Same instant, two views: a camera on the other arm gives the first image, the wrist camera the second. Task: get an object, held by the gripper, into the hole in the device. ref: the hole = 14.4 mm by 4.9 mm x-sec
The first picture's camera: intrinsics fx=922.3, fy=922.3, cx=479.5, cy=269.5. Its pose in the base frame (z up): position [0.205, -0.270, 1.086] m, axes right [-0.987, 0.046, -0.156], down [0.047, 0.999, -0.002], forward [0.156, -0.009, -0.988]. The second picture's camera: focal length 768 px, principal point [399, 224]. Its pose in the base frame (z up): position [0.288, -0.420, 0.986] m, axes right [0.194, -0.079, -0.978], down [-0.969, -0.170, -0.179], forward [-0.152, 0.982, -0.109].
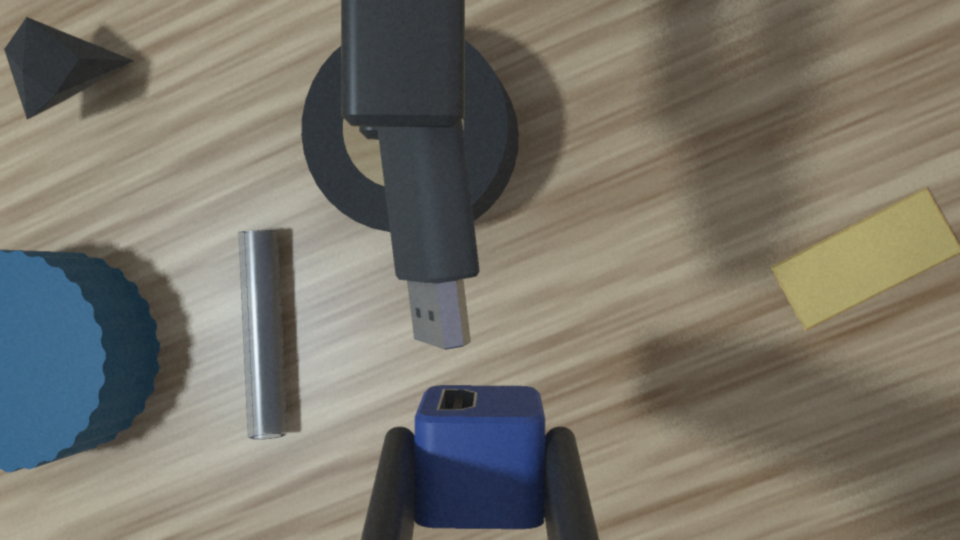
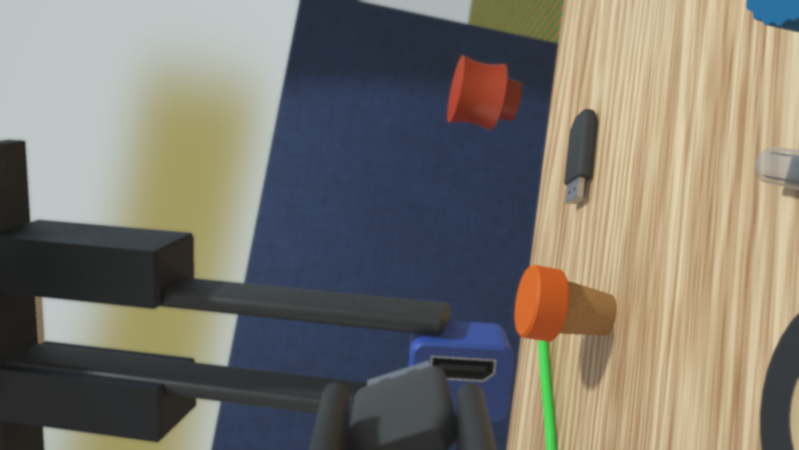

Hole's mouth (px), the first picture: [458, 399]
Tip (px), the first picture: [443, 342]
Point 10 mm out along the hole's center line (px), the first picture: [458, 335]
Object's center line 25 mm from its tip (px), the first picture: [422, 161]
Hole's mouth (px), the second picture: [462, 369]
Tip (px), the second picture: [401, 379]
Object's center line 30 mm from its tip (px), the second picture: [402, 429]
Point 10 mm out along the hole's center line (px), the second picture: [466, 387]
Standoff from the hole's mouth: 11.0 mm
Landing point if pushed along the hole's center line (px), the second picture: [401, 359]
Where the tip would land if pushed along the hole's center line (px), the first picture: [443, 421]
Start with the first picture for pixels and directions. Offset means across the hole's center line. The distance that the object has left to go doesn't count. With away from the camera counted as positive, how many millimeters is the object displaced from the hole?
-14.3 mm
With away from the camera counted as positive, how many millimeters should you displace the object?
14.3 mm
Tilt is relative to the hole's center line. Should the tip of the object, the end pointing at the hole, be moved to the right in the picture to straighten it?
No
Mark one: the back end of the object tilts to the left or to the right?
left
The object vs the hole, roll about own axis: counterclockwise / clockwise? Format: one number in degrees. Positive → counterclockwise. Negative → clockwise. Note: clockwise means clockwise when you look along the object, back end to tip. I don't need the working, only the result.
21.6
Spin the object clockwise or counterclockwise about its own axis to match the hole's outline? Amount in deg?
Clockwise, 21.6 deg
